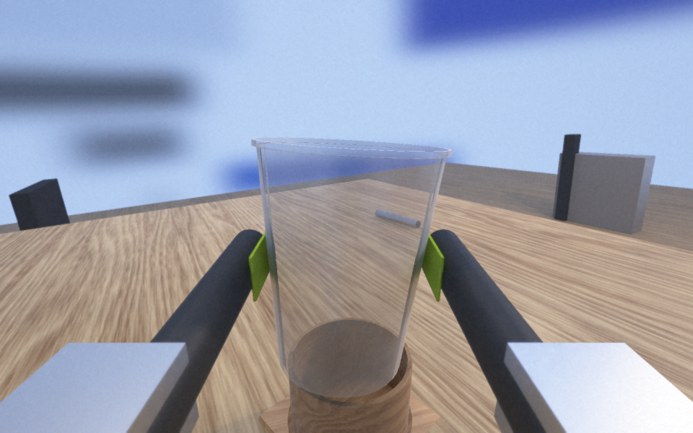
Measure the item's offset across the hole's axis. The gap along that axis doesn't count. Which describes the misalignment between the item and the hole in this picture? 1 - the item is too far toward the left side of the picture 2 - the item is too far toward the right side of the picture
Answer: 1
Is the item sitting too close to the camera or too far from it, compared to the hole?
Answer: Too close
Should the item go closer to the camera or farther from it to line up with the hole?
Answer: Farther
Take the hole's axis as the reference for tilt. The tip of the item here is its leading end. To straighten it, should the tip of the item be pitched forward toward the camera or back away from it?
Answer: The tip should be pitched back away from the camera.
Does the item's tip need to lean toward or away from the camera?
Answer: It needs to lean away from the camera.
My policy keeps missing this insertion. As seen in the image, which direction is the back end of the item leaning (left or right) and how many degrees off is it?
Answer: Right, 3 degrees
